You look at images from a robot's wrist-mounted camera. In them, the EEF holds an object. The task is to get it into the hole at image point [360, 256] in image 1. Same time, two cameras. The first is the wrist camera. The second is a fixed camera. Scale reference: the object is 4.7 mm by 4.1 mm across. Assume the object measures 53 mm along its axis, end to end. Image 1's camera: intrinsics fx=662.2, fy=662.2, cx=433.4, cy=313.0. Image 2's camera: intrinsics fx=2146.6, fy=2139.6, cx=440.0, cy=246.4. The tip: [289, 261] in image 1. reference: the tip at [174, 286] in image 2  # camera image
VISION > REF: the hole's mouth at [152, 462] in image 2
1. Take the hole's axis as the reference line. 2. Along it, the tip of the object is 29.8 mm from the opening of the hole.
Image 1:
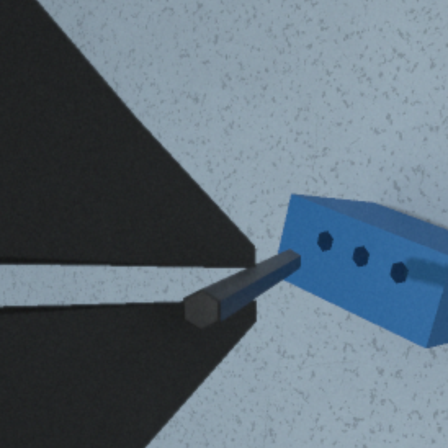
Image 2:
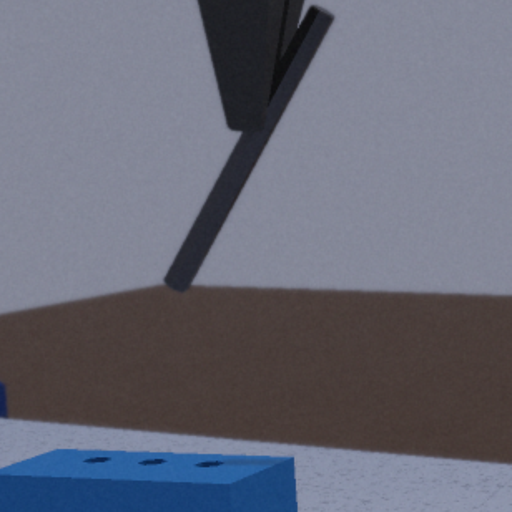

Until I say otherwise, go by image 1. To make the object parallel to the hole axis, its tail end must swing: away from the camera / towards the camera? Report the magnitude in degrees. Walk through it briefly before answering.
If it were straight, the object would be seen about 44° from end-on
It's seen about 12° from end-on
Its tail end leans 44 - 12 = 32° towards the camera, so its tip points away from the camera
=> 32° away
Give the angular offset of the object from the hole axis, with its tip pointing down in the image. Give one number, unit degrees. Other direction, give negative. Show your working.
Tip at [289, 261]
50 mm back along its center line: [209, 305]
If it were straight, that would be at [2, 266]
The difference has a component of 40.2 px down in the image
At about 8.53 px/mm, that's 40.2 / 8.53 = 4.7 mm
Its tail end leans asin(4.7 / 50) = 5° that way, so its tip points up in the image
=> -5
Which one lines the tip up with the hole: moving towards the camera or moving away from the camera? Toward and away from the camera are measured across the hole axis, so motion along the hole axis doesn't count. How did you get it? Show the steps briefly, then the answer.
Image 1: tip at [289, 261], hole at [360, 256]
Image 2: tip at [174, 286], hole at [152, 462]
Let g be the gap along the axis, d the offset away from image 1's camera, and s the offset downward in image 1
s ≈ 0.8 mm
In image 1 it looks 13.2 mm out along the axis: 0.61 g + 0.79 d = 13.2
In image 2 it looks 28.8 mm out along the axis: 0.98 g + 0.05 d - 0.18 s = 28.8
Solving: g = 29.9 mm, d = -6.3 mm
=> away
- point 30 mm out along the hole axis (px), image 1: [264, 257]
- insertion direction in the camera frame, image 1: [0.52, -0.08, 0.85]
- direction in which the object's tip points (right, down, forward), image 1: [-0.03, -0.18, 0.98]
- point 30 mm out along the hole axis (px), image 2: [139, 286]
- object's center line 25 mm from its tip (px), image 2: [243, 158]
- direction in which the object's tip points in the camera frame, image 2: [-0.48, 0.85, 0.23]
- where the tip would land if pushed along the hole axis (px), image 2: [187, 461]
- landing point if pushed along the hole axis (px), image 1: [383, 259]
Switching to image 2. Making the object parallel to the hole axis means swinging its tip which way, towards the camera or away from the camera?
towards
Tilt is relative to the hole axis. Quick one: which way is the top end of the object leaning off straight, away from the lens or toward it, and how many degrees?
Toward the lens, 15°
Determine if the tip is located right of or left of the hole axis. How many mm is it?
5.9 mm right
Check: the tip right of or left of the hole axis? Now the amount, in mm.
5.9 mm right
